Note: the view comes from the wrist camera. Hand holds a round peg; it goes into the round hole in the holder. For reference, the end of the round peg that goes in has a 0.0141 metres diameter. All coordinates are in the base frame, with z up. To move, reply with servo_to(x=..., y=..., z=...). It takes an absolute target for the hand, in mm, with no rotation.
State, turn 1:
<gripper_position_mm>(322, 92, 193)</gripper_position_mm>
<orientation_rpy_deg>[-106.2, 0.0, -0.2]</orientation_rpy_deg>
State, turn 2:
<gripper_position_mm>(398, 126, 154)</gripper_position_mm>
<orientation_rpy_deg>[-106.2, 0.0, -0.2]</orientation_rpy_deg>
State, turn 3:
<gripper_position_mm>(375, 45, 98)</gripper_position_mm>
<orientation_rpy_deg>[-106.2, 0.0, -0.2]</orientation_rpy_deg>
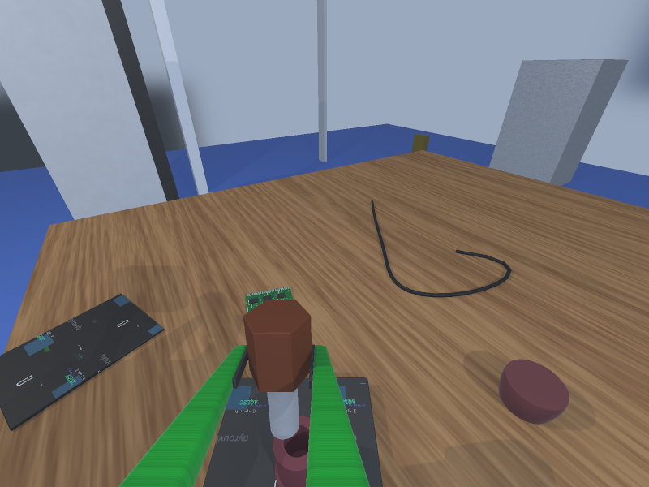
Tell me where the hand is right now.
(375, 45, 98)

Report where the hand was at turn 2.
(398, 126, 154)
